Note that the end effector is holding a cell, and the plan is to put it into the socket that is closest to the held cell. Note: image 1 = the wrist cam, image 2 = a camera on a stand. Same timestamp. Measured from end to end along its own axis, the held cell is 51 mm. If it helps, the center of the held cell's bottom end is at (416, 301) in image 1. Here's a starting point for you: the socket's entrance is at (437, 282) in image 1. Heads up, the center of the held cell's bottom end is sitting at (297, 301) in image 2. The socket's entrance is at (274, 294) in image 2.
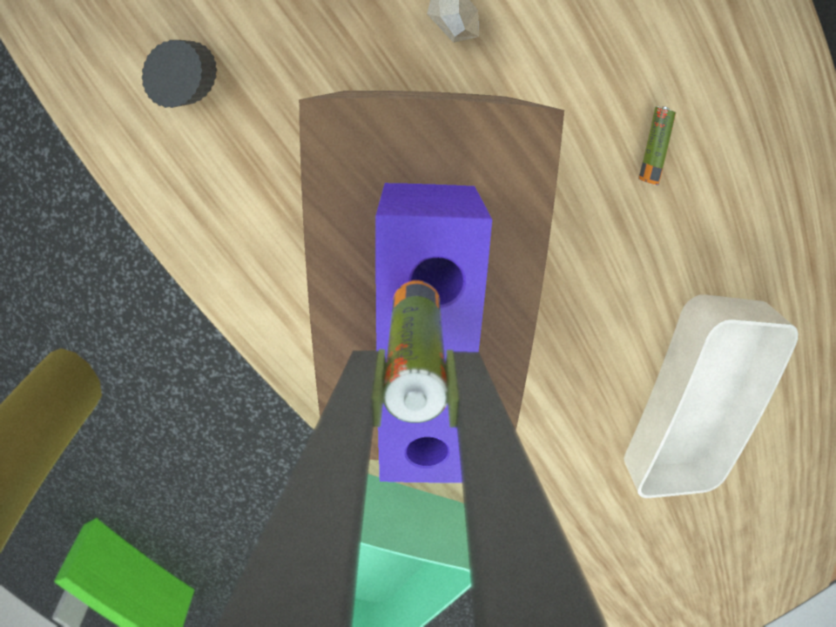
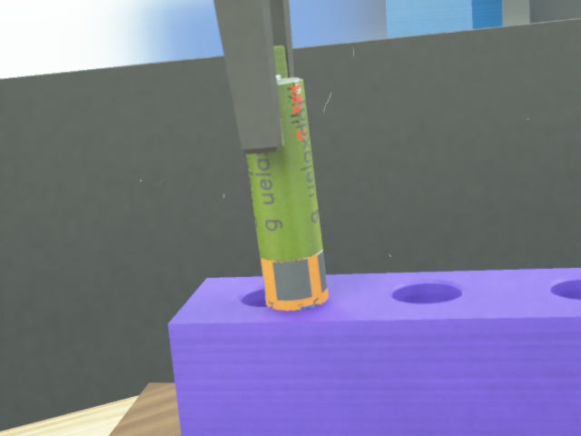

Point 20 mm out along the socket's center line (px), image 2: (267, 212)
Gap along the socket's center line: 0.4 mm
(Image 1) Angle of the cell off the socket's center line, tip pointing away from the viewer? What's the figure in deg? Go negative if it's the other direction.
2
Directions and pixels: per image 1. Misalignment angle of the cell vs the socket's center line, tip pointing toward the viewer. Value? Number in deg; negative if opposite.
-2
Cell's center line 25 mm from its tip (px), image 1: (415, 341)
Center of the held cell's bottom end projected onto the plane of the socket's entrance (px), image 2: (297, 302)
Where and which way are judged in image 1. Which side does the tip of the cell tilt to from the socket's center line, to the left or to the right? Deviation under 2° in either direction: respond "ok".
ok
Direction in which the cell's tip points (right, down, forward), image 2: [0.12, 0.97, 0.23]
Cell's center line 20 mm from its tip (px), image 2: (286, 216)
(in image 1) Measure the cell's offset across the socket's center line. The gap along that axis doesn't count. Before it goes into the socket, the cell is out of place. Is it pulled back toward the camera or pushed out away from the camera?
Pushed out
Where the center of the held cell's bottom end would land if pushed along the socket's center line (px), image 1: (416, 301)
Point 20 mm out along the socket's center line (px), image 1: (440, 313)
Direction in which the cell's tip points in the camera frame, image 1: [0.00, -0.44, 0.90]
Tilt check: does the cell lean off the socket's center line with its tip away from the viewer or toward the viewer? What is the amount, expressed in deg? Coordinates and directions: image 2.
0°
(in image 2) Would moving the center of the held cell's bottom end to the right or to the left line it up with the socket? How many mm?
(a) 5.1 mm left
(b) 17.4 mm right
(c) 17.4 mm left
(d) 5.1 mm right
a
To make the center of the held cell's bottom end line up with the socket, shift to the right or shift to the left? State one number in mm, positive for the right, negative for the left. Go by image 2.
-5.1
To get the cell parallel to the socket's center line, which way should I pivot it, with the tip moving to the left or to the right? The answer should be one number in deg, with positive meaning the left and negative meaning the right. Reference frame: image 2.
2
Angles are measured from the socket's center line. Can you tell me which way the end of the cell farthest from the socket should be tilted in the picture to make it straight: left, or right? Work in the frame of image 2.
Right
